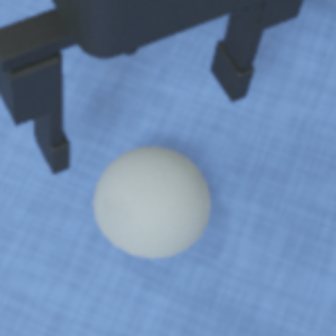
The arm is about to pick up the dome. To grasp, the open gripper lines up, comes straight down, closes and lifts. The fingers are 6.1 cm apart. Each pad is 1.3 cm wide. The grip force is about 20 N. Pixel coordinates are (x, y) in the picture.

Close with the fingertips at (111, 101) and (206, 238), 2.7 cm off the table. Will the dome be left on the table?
Yes.
